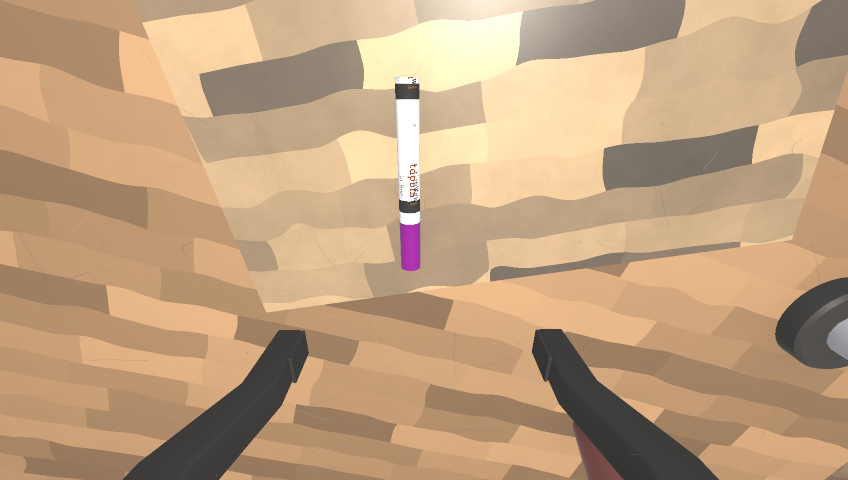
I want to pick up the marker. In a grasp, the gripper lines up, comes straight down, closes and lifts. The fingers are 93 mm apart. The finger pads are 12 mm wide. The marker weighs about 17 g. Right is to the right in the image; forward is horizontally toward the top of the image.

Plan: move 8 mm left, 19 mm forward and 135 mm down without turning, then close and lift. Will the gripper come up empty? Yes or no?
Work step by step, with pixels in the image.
Open fingertips: [347, 198] and [471, 198]
Their height above the table: 7 mm
Way in: clear.
The fingers overlap it by 9 mm from their tips.
Width at the pads: 15 mm
Once gripped, the pads press on it head-on.
Weight: about 17 g
Center of mass: [409, 183], 12 mm horizontally from the middle of where it's gripped
The pads can hold that.
Answer: No

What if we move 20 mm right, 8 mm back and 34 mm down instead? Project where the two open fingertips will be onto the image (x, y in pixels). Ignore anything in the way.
[368, 307] and [549, 307]

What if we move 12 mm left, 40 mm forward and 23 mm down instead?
[282, 230] and [501, 230]

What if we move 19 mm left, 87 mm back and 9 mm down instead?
[300, 455] and [472, 453]

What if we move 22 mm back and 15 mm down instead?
[323, 356] and [517, 354]
